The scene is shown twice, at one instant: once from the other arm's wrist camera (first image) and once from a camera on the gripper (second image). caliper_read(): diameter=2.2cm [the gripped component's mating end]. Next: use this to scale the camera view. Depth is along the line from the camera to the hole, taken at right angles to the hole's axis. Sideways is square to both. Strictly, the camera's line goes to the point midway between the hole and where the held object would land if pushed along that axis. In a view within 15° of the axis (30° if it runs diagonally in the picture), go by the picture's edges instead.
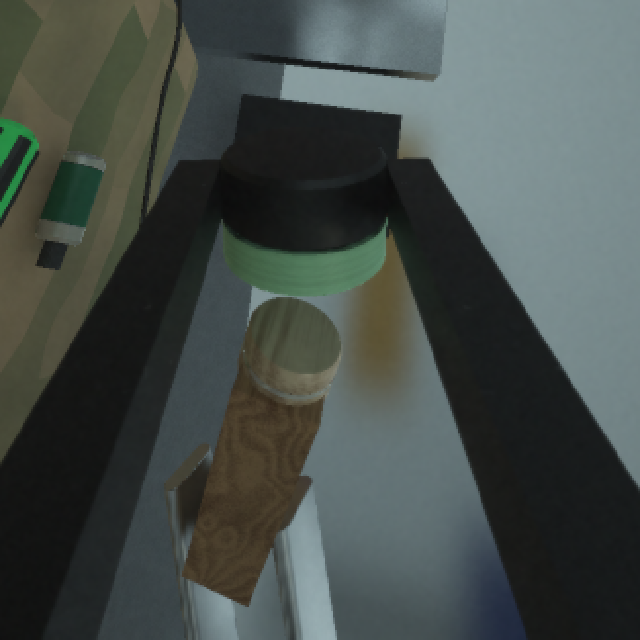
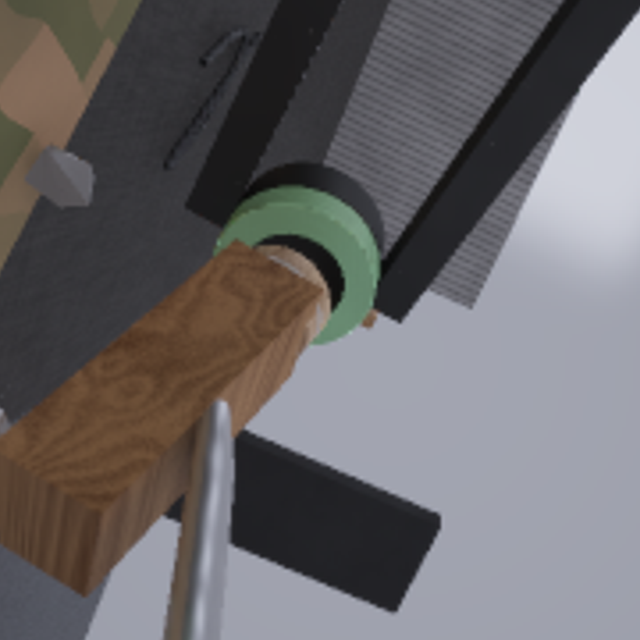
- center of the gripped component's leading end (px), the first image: (296, 332)
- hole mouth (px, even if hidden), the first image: (304, 247)
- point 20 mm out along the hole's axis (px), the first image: (304, 324)
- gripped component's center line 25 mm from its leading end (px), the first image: (269, 414)
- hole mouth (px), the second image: (293, 280)
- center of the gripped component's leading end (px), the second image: (284, 291)
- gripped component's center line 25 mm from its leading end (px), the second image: (217, 355)
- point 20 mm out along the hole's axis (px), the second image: (274, 330)
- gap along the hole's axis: 16.5 mm
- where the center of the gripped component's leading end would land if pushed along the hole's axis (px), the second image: (299, 252)
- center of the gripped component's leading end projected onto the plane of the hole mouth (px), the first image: (295, 265)
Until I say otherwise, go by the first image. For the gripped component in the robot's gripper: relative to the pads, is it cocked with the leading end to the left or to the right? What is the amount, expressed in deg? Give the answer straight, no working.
28.5° right
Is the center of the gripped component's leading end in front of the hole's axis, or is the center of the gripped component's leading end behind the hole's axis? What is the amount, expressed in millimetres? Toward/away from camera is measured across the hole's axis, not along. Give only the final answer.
7.3 mm in front
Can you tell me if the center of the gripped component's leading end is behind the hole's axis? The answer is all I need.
no
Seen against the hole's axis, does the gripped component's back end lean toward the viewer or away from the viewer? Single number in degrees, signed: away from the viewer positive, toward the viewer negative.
6.9
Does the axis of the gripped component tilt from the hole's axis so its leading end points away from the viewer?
no
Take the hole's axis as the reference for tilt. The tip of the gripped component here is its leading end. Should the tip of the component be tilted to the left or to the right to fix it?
The tip should be tilted to the left.
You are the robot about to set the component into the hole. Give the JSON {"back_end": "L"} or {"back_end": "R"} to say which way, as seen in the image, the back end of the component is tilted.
{"back_end": "L"}
